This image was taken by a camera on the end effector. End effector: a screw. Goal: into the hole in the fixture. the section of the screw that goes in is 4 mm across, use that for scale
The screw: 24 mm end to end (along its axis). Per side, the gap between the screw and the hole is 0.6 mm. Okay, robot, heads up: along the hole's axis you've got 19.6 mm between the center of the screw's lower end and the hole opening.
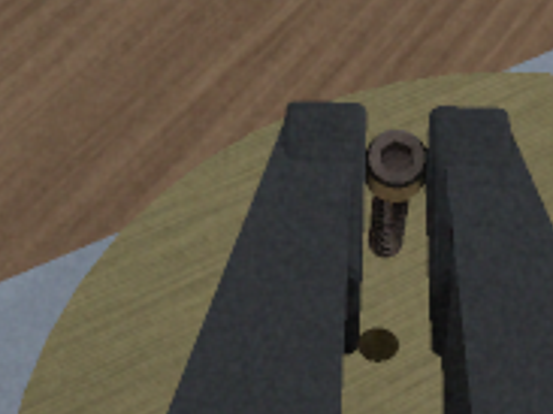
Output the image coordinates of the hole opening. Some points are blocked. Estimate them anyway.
(378, 344)
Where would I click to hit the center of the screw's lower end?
(385, 242)
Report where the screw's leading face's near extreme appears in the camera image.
(383, 259)
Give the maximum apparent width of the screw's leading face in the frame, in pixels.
35
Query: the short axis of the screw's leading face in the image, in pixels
34
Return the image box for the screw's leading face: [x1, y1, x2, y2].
[367, 225, 403, 259]
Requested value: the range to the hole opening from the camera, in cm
16.7 cm
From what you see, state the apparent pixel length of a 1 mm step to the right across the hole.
8.2
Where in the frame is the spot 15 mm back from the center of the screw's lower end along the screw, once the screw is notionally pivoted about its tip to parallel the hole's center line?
(392, 146)
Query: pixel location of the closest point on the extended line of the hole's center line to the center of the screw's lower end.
(386, 235)
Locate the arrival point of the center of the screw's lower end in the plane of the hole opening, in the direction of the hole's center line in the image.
(377, 351)
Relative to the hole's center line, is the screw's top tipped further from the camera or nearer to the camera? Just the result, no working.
Nearer
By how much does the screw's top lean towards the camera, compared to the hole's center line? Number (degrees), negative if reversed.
22
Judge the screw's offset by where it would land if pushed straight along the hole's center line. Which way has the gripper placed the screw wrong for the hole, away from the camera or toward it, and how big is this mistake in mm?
Toward the camera, 1.0 mm.
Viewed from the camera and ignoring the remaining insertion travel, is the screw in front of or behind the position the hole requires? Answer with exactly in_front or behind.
in_front
